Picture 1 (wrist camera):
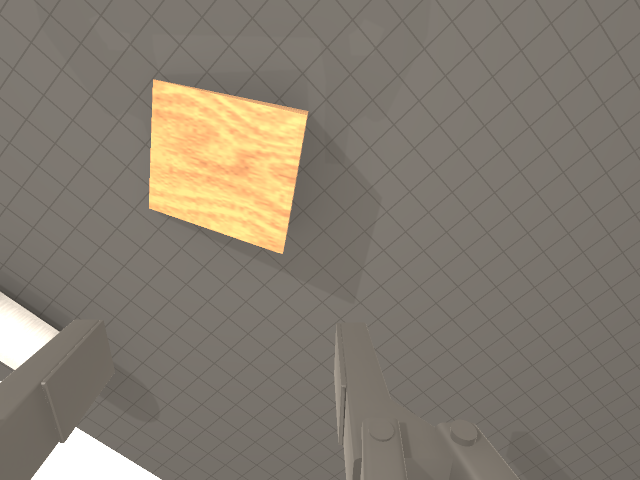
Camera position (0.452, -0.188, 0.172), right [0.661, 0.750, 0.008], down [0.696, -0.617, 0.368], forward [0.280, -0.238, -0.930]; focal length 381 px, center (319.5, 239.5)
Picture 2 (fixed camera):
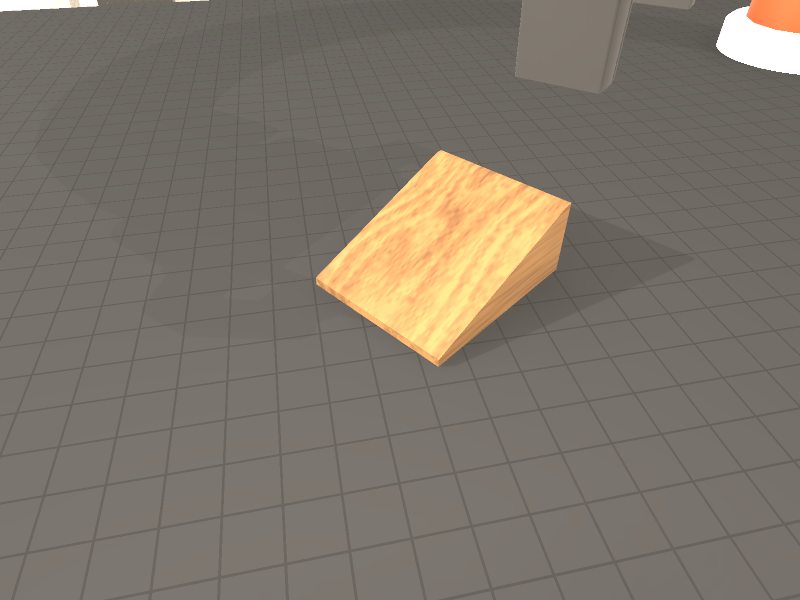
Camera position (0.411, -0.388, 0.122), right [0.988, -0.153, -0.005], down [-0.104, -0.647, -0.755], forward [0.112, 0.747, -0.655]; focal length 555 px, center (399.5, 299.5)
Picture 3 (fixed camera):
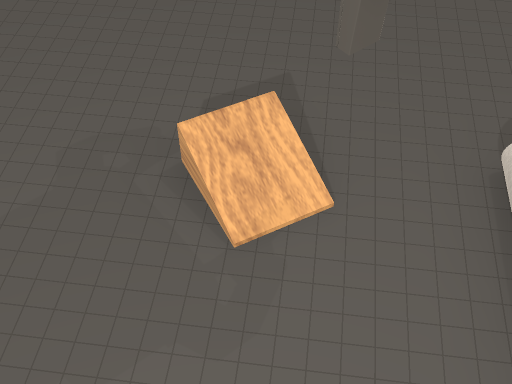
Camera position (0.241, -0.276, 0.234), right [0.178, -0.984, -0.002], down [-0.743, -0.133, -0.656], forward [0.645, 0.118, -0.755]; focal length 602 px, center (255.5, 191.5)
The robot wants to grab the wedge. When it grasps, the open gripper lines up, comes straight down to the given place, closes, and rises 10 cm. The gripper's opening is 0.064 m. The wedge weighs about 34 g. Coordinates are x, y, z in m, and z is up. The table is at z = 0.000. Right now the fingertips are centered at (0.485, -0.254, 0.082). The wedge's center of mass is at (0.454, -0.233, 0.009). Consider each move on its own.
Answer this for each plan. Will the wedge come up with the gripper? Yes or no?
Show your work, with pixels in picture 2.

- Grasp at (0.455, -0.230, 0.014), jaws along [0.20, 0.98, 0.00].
Open fingertips: (458, 286) and (454, 182)
Their height above the table: 0.014 m
Way in: a finger hits the wedge at (441, 152).
Answer: No

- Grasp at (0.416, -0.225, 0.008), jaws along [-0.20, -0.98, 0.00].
Open fingertips: (331, 305) and (354, 199)
Their height above the table: 0.008 m
Way in: clear.
The fingers overlap it by 0.006 m from their tips.
They meet a corner or a slope.
That's too steep for friction to hold.
Answer: No
